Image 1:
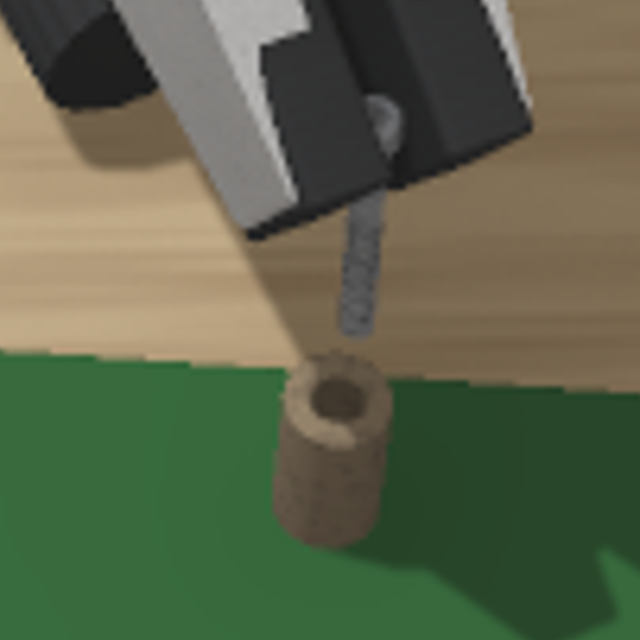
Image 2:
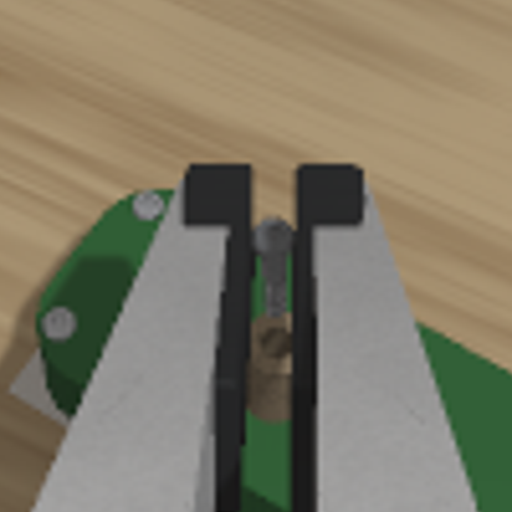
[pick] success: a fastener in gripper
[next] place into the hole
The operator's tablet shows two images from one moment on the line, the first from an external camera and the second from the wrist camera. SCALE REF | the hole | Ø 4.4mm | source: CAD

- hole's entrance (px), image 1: (338, 397)
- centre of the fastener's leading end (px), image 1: (356, 326)
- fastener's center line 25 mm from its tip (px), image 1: (373, 116)
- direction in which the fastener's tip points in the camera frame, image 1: [0.01, 0.72, 0.69]
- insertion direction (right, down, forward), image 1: [0.00, 0.62, 0.79]
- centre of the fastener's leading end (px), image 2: (275, 306)
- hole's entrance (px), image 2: (278, 340)
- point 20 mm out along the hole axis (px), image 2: (286, 270)
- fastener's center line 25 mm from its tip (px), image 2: (273, 236)
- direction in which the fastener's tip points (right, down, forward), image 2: [-0.01, 0.53, 0.84]
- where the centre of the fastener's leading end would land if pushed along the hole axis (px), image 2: (272, 340)
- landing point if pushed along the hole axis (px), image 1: (347, 392)

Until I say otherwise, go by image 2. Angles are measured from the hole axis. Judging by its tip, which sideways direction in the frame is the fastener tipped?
Right

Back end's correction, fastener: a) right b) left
a

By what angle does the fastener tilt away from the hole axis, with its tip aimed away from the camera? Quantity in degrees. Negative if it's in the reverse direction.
8

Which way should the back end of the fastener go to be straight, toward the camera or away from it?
Away from the camera, by 8°.

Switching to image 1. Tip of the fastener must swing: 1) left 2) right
1

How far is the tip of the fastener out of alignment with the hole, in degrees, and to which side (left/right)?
2 degrees, right
